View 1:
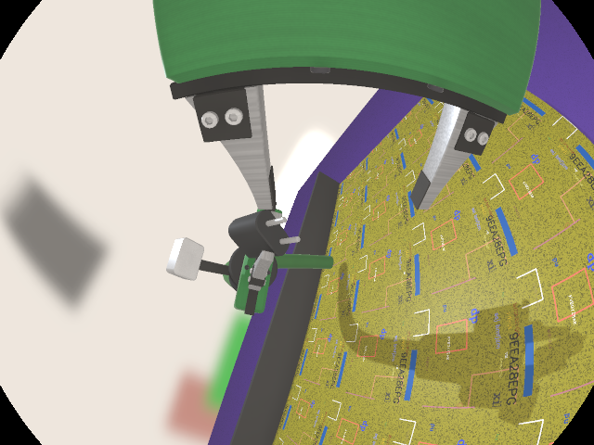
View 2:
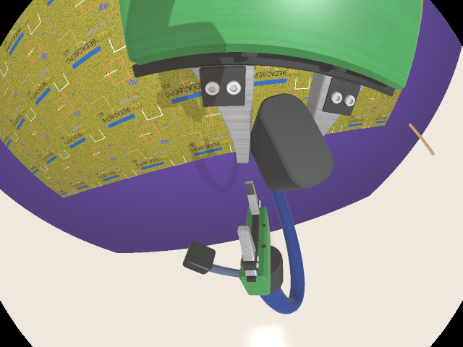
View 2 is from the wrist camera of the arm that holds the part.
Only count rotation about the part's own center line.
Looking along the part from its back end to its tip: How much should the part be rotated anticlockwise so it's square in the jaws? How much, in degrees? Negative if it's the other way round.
-23
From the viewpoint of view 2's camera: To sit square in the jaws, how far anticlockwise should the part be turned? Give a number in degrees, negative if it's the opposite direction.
-23
